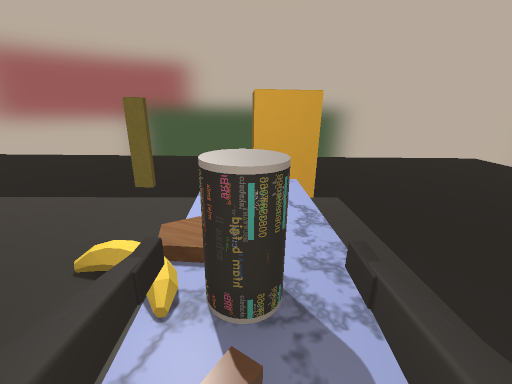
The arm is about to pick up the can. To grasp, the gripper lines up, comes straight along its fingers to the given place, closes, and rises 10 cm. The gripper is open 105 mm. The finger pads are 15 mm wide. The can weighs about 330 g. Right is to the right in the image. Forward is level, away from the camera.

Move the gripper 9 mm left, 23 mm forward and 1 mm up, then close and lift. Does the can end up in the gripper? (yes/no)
no

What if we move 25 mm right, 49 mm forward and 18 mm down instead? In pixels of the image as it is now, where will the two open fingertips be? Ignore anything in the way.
(220, 237) and (354, 240)

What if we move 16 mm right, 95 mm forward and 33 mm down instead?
(217, 227) and (324, 229)

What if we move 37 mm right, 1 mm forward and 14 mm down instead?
(229, 272) and (404, 275)
